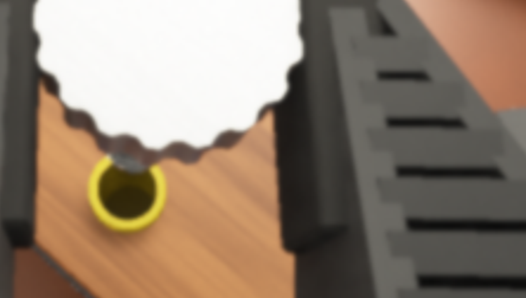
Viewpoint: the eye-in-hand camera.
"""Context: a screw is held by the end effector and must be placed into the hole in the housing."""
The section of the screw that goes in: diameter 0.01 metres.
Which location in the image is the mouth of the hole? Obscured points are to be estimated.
(127, 189)
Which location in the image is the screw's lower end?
(135, 135)
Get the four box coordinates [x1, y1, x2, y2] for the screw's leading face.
[99, 100, 170, 171]
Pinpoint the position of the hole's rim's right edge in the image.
(157, 189)
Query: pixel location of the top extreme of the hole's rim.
(126, 159)
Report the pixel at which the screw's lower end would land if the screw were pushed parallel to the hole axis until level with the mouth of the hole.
(137, 187)
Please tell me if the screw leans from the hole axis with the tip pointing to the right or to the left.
Left
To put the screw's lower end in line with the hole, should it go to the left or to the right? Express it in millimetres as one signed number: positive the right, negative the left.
-1.8
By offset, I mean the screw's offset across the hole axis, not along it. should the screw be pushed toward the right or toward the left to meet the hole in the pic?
toward the left
